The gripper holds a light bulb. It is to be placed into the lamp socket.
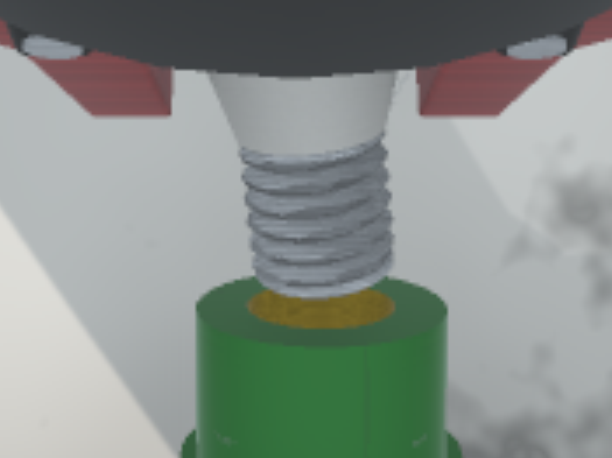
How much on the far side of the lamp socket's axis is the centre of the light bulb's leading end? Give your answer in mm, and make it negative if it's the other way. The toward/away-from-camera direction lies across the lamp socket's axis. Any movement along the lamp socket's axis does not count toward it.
-4
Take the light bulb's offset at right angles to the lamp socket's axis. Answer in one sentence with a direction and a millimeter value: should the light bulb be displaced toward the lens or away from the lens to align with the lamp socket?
It should be displaced 4 mm away from the lens.
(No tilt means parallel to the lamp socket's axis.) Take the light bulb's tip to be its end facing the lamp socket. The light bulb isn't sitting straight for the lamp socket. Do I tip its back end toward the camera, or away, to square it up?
Away
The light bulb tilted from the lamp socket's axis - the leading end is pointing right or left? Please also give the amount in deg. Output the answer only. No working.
5 degrees right
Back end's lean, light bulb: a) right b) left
b
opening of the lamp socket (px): [321, 304]
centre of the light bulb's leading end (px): [324, 266]
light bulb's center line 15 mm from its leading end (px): [312, 145]
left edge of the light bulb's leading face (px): [259, 271]
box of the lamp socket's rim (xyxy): [247, 283, 395, 328]
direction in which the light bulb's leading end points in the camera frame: [0.10, 0.96, 0.25]
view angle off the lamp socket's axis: 73 degrees
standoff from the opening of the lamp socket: 6 mm
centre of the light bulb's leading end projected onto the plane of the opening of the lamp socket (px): [324, 314]
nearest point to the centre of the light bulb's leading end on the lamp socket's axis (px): [321, 258]
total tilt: 12 degrees
